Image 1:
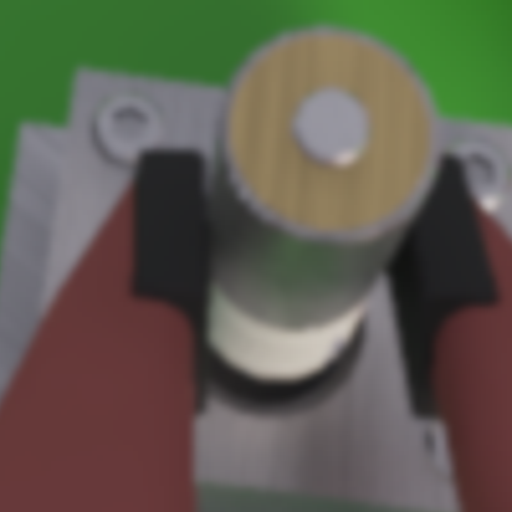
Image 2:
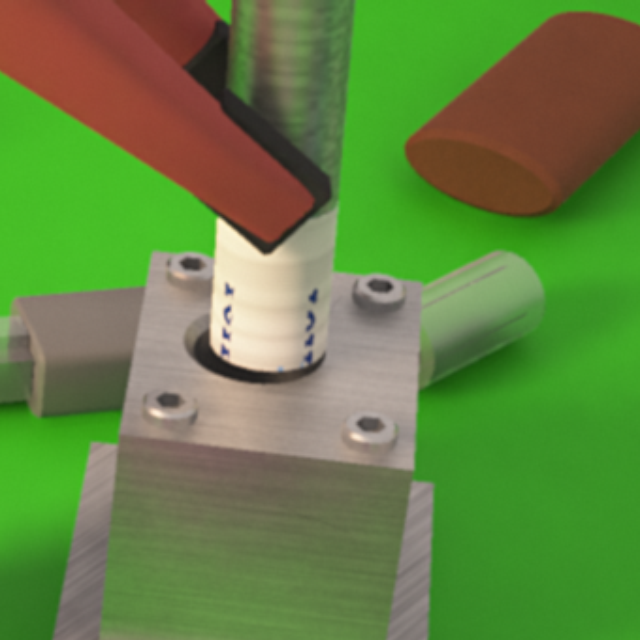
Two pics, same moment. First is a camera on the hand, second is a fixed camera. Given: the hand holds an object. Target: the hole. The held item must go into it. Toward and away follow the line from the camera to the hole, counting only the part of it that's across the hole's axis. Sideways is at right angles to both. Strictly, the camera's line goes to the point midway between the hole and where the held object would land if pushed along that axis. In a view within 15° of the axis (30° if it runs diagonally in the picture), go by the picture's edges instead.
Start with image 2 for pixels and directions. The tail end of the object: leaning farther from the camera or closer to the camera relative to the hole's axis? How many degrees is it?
farther, 3°
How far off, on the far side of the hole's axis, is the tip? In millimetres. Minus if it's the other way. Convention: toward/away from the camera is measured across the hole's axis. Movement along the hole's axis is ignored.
-0.5
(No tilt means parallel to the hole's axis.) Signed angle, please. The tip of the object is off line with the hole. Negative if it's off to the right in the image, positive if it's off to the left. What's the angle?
-3°
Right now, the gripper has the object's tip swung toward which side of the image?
Right
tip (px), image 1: [275, 294]
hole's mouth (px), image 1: [267, 313]
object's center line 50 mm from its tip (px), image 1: [330, 130]
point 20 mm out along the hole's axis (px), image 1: [298, 253]
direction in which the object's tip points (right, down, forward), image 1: [-0.01, 0.46, 0.89]
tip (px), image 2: [267, 344]
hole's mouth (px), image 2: [254, 345]
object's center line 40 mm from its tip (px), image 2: [289, 47]
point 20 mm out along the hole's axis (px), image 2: [271, 205]
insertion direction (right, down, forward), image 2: [-0.05, 0.81, 0.58]
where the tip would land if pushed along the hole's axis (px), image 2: [267, 348]
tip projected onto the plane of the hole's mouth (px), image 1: [275, 296]
